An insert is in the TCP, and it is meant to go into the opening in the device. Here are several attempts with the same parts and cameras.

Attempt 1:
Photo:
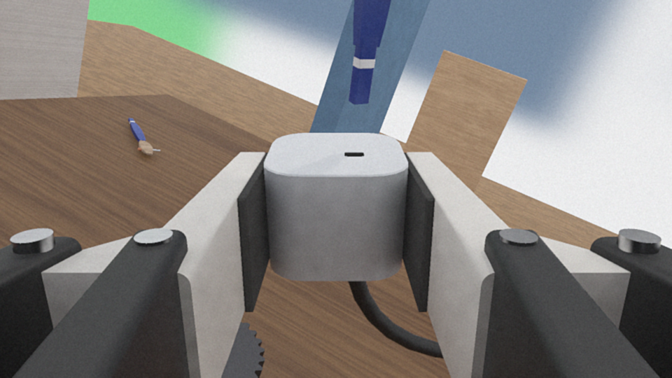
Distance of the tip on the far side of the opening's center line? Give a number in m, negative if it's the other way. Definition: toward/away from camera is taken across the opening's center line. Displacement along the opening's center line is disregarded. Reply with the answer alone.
0.0018
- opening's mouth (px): (354, 154)

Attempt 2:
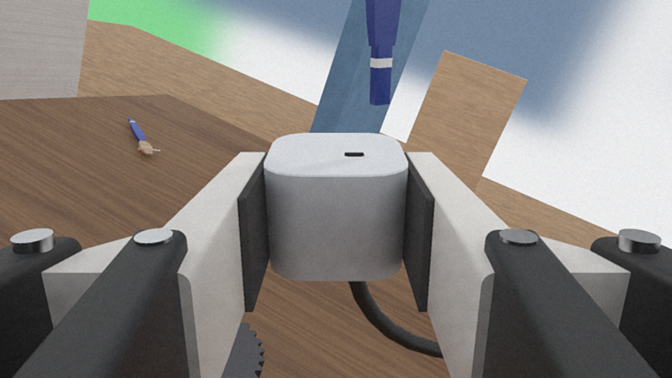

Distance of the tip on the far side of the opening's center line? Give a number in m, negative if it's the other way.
0.0009
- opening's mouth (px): (354, 154)

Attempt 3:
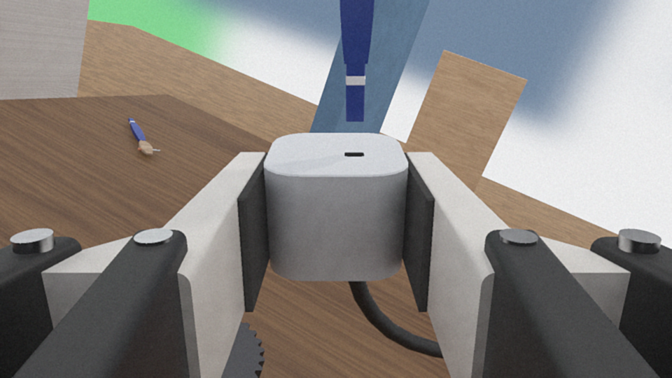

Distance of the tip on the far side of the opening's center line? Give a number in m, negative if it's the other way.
0.0000
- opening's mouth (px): (354, 154)
